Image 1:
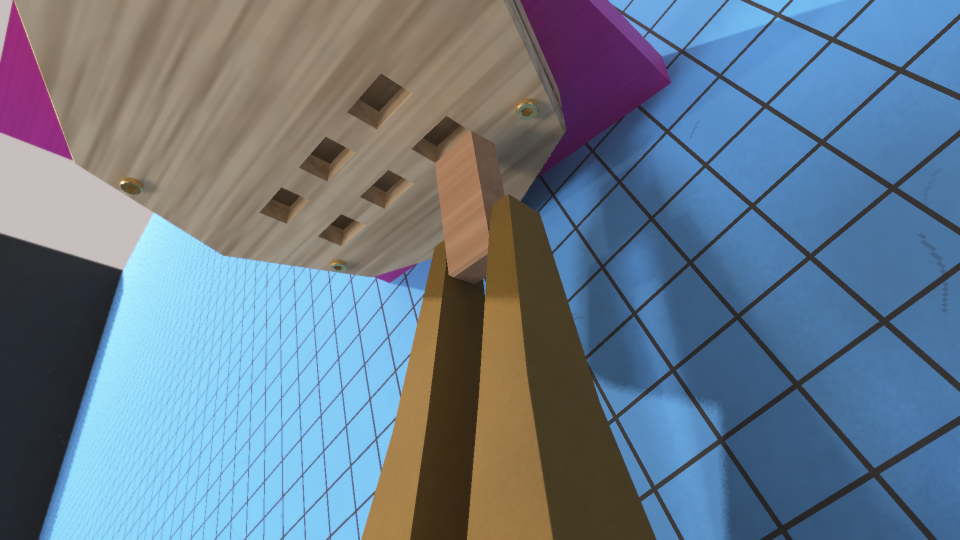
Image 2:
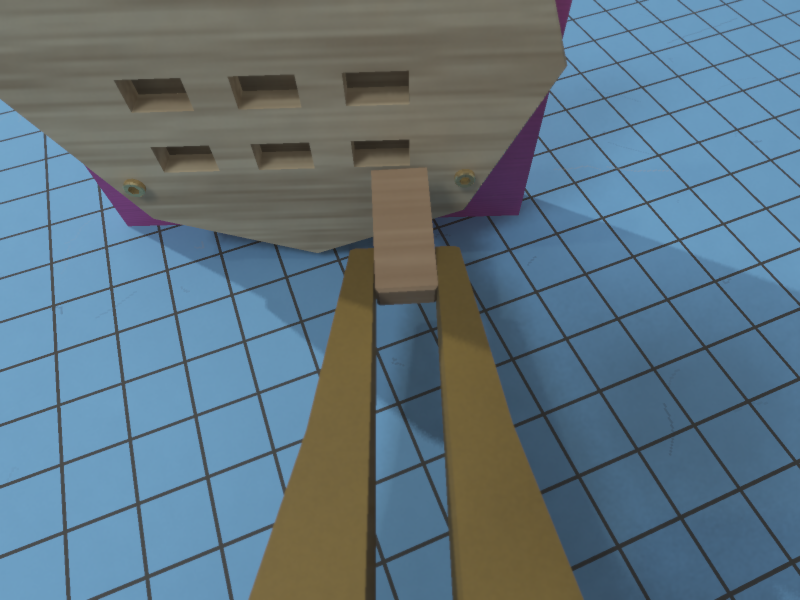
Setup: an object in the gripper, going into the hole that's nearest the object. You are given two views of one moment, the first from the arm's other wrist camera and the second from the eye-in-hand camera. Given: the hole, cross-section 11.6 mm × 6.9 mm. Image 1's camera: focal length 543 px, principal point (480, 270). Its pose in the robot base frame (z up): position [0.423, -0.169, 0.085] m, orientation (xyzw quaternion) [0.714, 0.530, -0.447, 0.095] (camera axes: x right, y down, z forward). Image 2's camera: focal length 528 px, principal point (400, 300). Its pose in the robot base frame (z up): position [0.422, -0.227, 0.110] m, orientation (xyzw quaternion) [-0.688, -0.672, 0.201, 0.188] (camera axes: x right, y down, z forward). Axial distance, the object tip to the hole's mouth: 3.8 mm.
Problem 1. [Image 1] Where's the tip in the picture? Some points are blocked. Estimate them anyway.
(463, 151)
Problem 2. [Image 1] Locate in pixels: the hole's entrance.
(441, 141)
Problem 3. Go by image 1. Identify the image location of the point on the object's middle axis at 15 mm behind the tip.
(473, 211)
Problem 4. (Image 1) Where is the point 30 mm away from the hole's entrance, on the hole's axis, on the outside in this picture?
(441, 263)
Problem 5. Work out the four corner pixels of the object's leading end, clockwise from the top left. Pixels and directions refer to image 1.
(438, 160), (470, 131), (490, 142), (457, 170)
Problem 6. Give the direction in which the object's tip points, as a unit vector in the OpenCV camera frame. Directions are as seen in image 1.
[-0.14, -0.86, 0.50]
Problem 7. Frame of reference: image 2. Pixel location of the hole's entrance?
(381, 153)
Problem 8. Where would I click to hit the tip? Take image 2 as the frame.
(399, 177)
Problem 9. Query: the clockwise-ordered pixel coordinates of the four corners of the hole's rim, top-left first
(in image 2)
(350, 141), (409, 139), (410, 165), (354, 167)
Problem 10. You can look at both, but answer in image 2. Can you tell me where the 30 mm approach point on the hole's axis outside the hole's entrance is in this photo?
(380, 275)
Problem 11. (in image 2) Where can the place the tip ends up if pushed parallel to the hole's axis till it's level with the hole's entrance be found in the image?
(398, 164)
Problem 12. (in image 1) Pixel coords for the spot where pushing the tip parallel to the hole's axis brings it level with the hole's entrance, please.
(463, 138)
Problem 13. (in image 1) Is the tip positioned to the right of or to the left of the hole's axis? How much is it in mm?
5 mm right
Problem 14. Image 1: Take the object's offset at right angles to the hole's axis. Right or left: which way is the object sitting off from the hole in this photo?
right
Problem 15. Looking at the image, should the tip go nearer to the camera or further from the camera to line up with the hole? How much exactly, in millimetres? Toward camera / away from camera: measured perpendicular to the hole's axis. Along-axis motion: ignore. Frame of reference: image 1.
1 mm further
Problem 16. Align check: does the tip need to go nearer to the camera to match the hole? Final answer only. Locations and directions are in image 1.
No
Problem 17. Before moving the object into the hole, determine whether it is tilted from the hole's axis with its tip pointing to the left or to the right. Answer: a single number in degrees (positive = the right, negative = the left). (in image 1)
-5.6
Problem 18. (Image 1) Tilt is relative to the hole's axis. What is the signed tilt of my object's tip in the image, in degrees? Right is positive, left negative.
-5.6°
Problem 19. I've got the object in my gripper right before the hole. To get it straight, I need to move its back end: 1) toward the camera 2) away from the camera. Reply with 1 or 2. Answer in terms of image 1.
1
